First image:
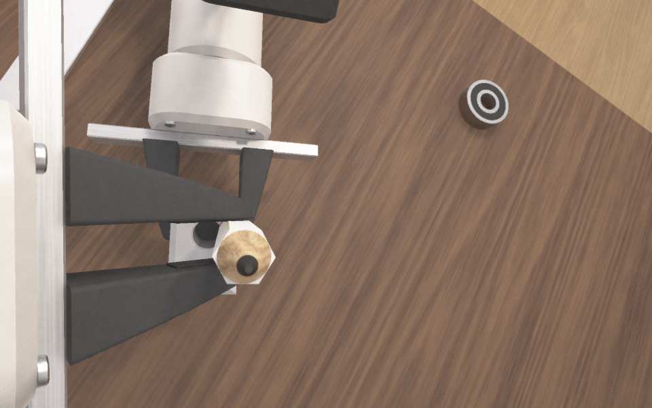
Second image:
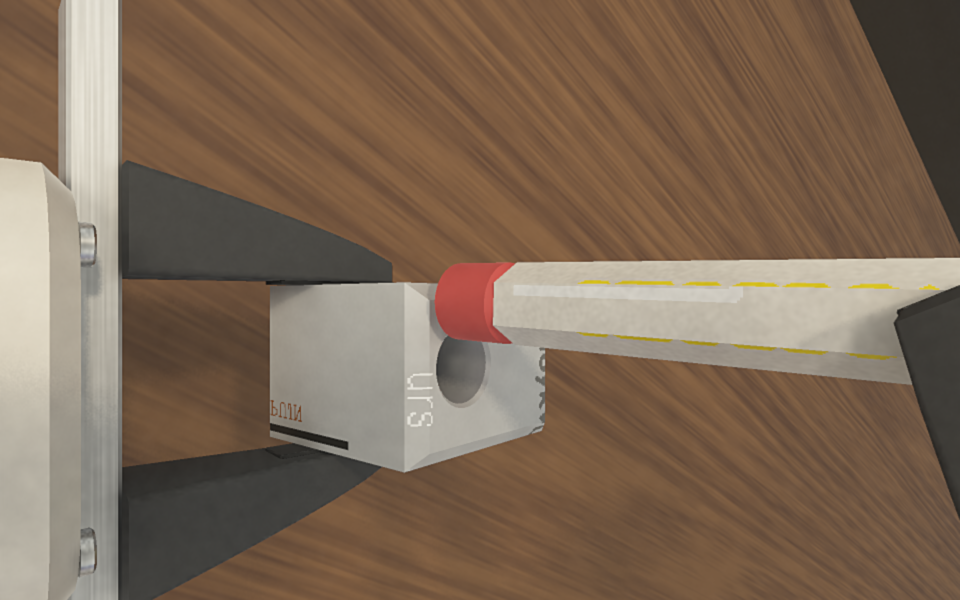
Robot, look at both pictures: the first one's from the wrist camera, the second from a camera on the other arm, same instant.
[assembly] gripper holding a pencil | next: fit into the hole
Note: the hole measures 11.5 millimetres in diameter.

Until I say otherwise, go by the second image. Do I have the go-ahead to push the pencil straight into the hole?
Not yet. Move the pencil 9.5 mm down in the image and 4.4 mm away from the camera. Then push it straight in.

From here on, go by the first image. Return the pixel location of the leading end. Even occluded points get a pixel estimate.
(233, 226)

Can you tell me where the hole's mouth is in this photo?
(207, 234)

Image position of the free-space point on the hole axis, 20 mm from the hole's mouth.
(207, 239)

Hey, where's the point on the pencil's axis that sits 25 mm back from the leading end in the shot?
(235, 230)

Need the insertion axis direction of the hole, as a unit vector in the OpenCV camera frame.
[-0.27, -0.02, 0.96]

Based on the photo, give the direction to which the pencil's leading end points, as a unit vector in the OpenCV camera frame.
[-0.24, 0.00, 0.97]

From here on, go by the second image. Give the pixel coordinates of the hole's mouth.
(464, 365)

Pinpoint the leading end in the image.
(456, 301)

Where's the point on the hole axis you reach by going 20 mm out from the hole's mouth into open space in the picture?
(581, 376)

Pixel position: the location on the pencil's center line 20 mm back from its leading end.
(576, 306)

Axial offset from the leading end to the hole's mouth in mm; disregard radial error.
1.5 mm

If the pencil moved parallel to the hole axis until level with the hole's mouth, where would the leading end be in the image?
(448, 301)

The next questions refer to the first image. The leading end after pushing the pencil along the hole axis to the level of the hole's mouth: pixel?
(233, 226)
